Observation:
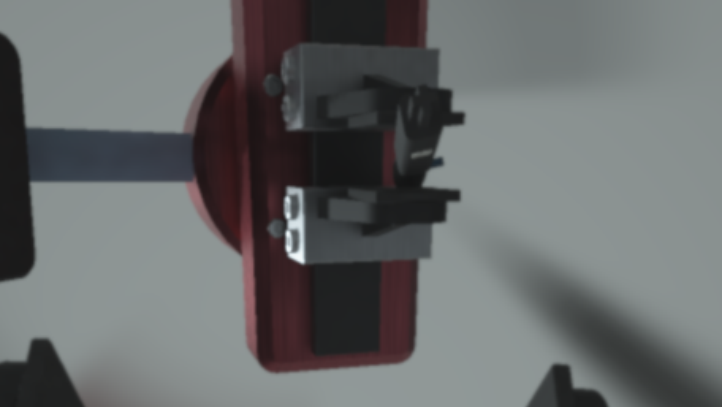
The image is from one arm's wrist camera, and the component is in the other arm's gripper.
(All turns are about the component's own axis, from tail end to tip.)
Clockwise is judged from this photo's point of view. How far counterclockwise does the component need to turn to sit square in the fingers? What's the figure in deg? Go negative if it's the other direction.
-12.4
